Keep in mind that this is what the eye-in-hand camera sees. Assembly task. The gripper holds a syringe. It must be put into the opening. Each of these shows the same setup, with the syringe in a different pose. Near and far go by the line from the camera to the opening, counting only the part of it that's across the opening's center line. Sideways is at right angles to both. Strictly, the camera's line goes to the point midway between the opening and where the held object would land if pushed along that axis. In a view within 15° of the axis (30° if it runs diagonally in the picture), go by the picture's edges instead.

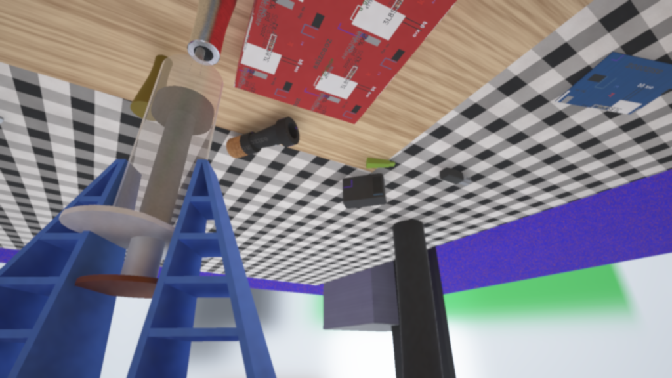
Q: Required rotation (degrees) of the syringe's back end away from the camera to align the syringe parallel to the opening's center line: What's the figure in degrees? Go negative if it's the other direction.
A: 0

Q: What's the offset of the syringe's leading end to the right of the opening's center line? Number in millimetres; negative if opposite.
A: -1.4

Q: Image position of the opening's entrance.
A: [203, 53]

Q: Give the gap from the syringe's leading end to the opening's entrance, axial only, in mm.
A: 0.2 mm

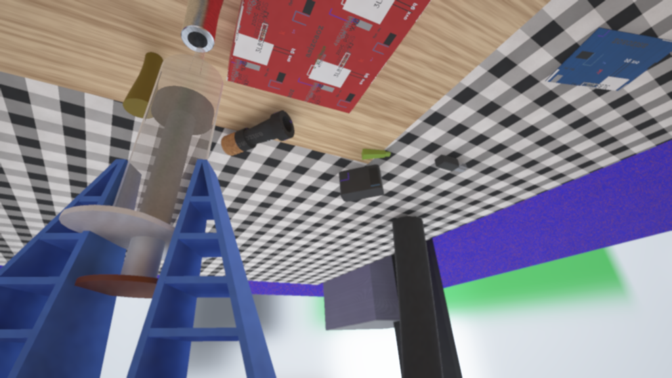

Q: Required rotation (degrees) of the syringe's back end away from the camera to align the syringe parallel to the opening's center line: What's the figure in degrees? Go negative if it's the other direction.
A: -2

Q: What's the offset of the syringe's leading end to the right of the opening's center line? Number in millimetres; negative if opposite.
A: 2.0

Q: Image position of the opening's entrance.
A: [197, 40]

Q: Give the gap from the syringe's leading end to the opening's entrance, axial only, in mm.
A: 4.7 mm

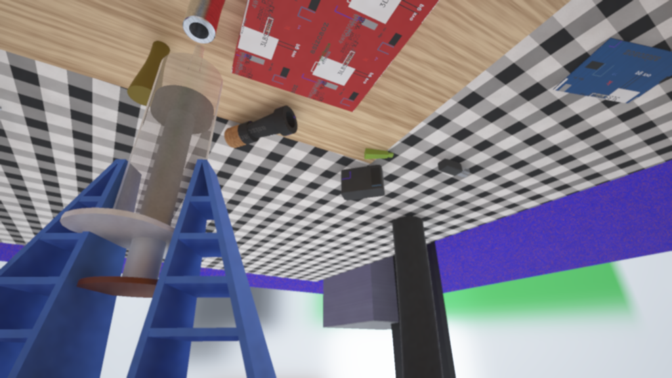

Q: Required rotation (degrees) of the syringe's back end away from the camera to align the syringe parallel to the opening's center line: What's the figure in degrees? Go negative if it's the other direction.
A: -1

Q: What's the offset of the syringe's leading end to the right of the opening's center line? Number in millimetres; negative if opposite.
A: 2.1

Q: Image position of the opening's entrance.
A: [199, 30]

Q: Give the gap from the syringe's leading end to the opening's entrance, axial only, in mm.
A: 9.1 mm

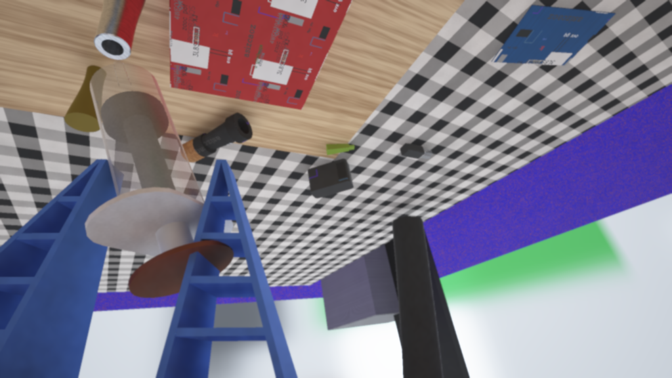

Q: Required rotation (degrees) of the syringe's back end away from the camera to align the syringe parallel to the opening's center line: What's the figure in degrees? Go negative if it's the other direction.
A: 13

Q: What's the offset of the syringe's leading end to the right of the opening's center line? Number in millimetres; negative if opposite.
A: 3.2

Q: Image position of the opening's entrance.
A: [112, 47]

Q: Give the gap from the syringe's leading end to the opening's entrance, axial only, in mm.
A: 10.9 mm

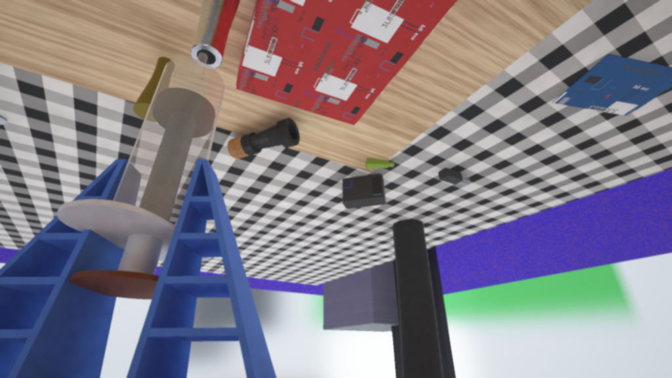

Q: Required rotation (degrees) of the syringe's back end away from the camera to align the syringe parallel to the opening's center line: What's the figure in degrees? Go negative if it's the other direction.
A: 2

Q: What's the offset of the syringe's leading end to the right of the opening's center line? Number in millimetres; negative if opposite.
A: -1.4

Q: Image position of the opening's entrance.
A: [206, 57]

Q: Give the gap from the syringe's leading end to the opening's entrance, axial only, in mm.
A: 1.8 mm

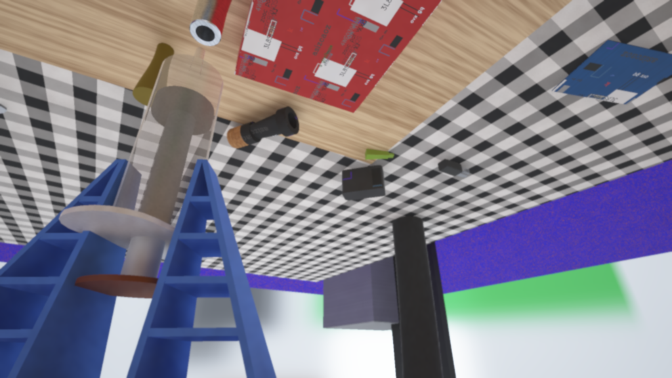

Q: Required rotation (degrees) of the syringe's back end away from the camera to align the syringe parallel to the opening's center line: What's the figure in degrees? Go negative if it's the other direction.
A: 0

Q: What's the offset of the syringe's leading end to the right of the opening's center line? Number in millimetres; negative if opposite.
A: 0.0

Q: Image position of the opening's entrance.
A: [205, 33]

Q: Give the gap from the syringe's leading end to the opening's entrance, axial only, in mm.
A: 11.2 mm

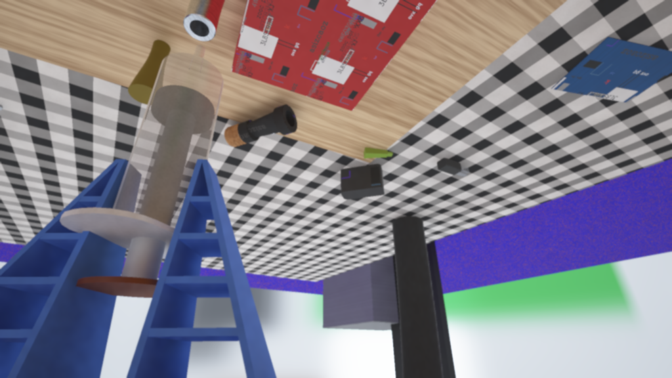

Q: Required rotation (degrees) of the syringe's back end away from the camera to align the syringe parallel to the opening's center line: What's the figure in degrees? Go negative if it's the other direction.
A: -1

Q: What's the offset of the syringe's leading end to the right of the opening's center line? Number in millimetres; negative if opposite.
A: 2.5

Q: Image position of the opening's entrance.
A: [199, 28]

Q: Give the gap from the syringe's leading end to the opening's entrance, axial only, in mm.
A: 11.4 mm

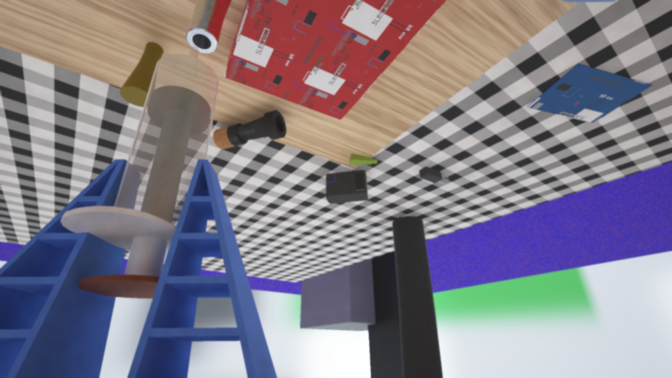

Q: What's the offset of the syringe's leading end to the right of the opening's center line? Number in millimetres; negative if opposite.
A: -1.9

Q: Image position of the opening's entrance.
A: [201, 41]

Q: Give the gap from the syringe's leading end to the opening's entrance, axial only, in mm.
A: 10.8 mm
